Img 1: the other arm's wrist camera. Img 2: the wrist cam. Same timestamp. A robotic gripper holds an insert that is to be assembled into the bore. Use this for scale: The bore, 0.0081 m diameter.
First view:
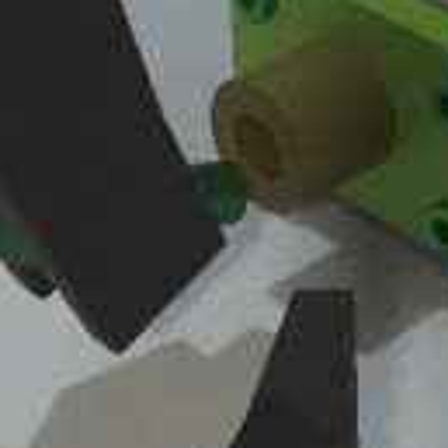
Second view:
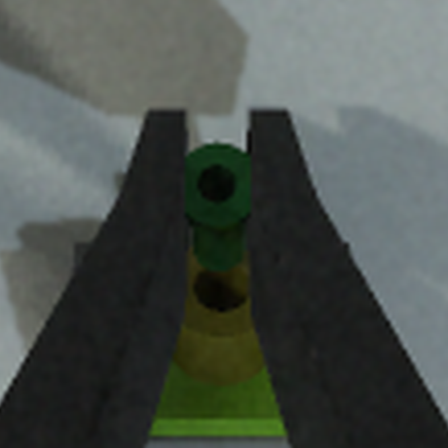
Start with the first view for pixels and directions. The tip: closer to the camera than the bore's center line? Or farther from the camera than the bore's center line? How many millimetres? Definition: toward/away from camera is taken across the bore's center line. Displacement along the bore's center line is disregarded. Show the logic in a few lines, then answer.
The first view: tip at (224, 193), bore at (257, 148)
The second view: tip at (219, 245), bore at (222, 287)
Let g be the gap along the axis, d the offset away from the first view's camera, and s the offset downward in the first view
s ≈ 2.7 mm
In the first view it looks 5.6 mm out along the axis: 0.84 g + 0.55 d = 5.6
In the second view it looks -0.4 mm across the axis (right is positive): 0.74 d - 0.67 s = -0.4
Solving: g = 5.4 mm, d = 1.9 mm
Answer: 1.9 mm farther
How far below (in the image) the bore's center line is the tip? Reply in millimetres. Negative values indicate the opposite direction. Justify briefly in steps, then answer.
Tip at (224, 193), bore at (257, 148)
Gap along the axis ≈ 5.5 mm
Pushed straight in, it lands at (261, 173)
Its miss has a component of 24.0 px down in the image
Scale that way ≈ 9.04 px/mm
Offset = 24.0 / 9.04 = 2.7 mm
Answer: 2.7
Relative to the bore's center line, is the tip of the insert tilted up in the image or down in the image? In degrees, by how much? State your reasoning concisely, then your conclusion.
Tip at (224, 193)
10 mm back along its center line: (157, 201)
If it were straight, that would be at (155, 230)
The difference has a component of 24.2 px up in the image
At about 9.46 px/mm, that's 24.2 / 9.46 = 2.6 mm
Its tail end leans asin(2.6 / 10) = 15° that way, so its tip points down in the image
Answer: 15 degrees down
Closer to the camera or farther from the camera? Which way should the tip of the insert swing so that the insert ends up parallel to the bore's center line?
closer
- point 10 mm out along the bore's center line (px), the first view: (189, 184)
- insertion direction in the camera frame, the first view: [0.69, -0.46, 0.56]
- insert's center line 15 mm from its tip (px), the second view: (218, 215)
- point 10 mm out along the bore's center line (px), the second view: (222, 245)
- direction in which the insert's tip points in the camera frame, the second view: [0.01, 0.31, 0.95]
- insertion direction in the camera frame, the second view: [0.00, 0.63, 0.78]
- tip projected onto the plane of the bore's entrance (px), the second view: (219, 268)
